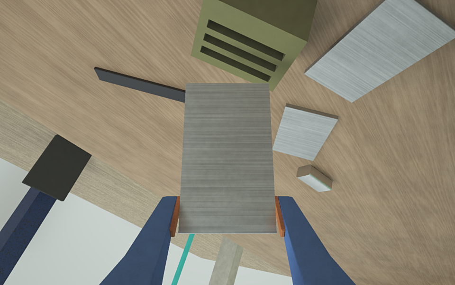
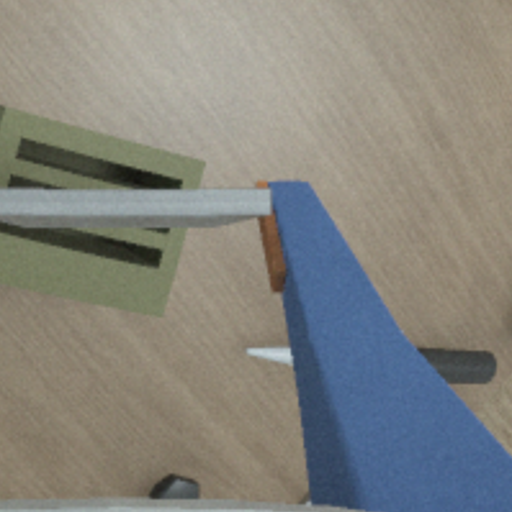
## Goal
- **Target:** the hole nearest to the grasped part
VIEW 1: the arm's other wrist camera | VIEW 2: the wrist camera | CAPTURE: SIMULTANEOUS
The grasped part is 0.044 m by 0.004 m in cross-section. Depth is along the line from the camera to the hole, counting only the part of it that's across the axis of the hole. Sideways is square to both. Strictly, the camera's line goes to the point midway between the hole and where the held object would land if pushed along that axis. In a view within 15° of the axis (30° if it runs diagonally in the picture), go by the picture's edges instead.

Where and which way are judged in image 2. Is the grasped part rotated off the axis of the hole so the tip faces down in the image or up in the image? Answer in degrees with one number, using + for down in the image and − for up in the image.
2
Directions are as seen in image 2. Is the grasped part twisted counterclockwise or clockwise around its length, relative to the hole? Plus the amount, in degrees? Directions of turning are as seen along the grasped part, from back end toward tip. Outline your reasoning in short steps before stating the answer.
Across its tip, its midline runs from [26, 219] to [215, 219]
Matched to the hole, that would run from [29, 196] to [212, 242]
So it's rolled about 14° counterclockwise
=> 14° counterclockwise
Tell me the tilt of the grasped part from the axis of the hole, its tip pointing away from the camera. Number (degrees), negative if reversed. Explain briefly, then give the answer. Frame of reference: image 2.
Tip at [120, 219]
50 mm back along its center line: [120, 210]
If it were straight, that would be at [203, 265]
The difference has a component of 91.9 px closer to the camera
At about 5.22 px/mm, that's 91.9 / 5.22 = 17.6 mm
Its back end leans asin(17.6 / 50) = 21° that way, so its tip points farther from the camera
=> 21
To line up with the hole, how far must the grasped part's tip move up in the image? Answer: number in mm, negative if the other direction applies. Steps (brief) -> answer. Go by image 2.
Tip at [120, 219], hole at [91, 205]
Gap along the axis ≈ 24.7 mm
Pushed straight in, it lands at [93, 204]
Its miss has a component of 2.3 px up in the image
Scale that way ≈ 3.82 px/mm
Offset = 2.3 / 3.82 = 0.6 mm
=> -0.6
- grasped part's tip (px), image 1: [227, 84]
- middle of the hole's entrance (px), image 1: [240, 53]
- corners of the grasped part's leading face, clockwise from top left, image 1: [185, 82], [269, 82], [268, 86], [186, 86]
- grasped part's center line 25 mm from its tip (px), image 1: [227, 128]
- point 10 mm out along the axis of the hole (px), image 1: [235, 65]
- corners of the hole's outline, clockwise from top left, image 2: [10, 174], [173, 215], [168, 234], [5, 195]
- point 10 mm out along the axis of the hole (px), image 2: [102, 212]
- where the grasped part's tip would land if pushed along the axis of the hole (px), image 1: [240, 53]
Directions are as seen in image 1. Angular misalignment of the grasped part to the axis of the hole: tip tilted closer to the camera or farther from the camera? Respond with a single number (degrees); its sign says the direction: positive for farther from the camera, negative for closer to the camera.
-8
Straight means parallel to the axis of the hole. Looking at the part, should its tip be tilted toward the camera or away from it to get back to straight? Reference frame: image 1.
away
